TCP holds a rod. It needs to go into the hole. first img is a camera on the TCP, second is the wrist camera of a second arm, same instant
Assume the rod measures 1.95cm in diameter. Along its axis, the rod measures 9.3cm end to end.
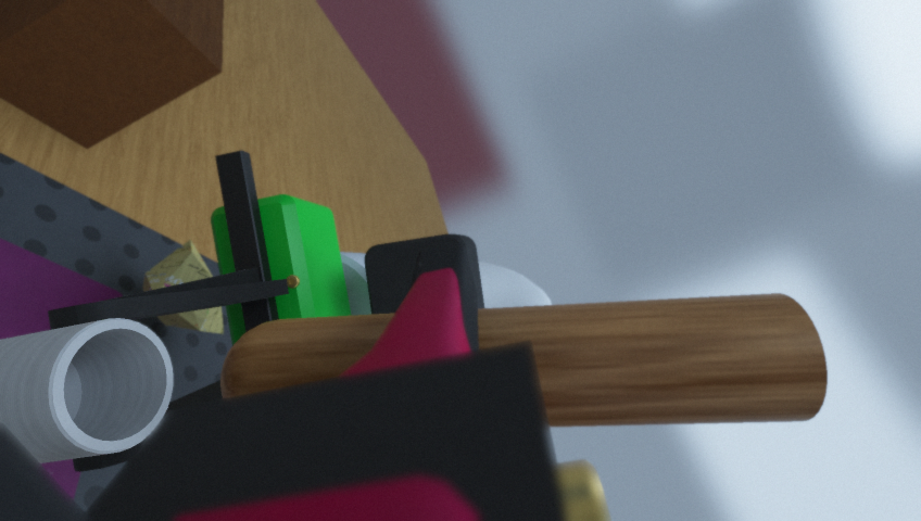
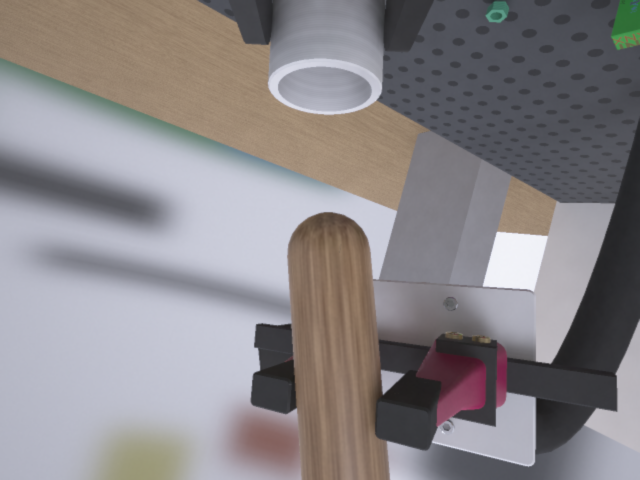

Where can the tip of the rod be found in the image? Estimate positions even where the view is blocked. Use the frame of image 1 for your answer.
(232, 376)
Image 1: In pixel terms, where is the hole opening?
(121, 382)
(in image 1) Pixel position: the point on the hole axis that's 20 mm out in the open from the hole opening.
(211, 367)
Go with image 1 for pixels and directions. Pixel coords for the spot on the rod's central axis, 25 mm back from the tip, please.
(367, 371)
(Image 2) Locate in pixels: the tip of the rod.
(325, 213)
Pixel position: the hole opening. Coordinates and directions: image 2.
(324, 91)
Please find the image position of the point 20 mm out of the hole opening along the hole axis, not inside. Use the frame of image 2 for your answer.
(320, 177)
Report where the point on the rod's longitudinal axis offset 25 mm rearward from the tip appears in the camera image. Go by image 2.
(333, 320)
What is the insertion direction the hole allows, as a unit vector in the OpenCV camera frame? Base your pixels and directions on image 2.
[0.05, -1.00, 0.06]
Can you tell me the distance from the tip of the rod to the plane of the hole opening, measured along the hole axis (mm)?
27
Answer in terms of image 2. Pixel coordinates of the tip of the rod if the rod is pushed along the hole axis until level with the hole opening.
(331, 100)
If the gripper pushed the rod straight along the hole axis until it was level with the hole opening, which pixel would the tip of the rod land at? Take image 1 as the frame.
(102, 397)
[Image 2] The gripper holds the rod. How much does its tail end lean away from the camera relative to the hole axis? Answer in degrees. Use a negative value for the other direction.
-1.9
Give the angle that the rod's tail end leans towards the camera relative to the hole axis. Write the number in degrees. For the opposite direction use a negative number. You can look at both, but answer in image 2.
1.9
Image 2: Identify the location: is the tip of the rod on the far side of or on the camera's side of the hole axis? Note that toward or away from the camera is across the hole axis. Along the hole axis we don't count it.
Far side
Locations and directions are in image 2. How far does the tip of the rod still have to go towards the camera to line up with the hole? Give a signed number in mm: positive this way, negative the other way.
4
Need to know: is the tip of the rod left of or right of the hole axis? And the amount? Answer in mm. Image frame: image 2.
2 mm right
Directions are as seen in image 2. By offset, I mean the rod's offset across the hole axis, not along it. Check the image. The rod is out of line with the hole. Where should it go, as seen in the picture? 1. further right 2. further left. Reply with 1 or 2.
2
